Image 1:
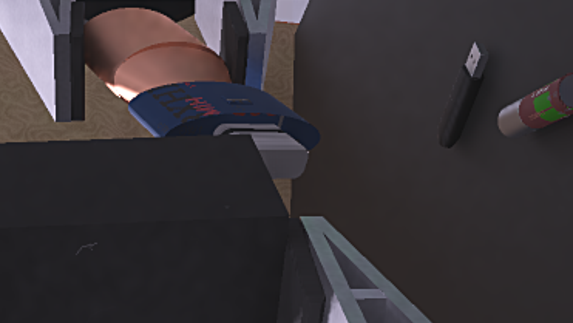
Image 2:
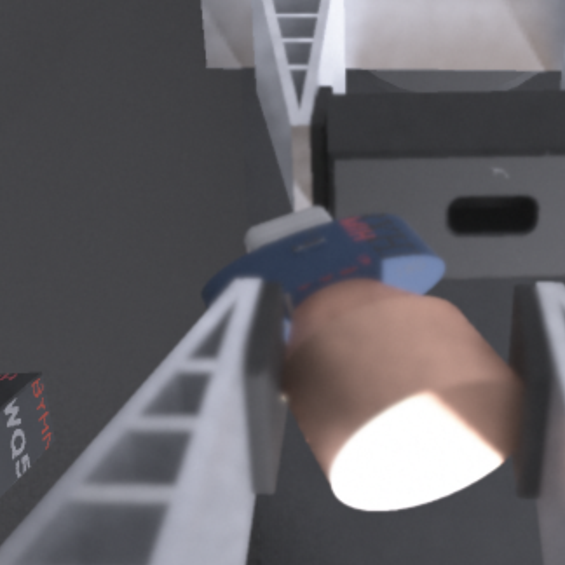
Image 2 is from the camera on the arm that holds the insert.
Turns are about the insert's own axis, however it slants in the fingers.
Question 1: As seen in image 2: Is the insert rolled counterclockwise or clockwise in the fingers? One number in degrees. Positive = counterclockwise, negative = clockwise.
+11.4

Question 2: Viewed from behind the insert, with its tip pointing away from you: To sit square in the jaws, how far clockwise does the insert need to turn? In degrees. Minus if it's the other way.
+11.4

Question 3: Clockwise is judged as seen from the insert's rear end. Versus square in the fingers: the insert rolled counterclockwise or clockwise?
Counterclockwise

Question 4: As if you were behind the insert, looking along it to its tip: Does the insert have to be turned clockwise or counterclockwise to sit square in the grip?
Clockwise
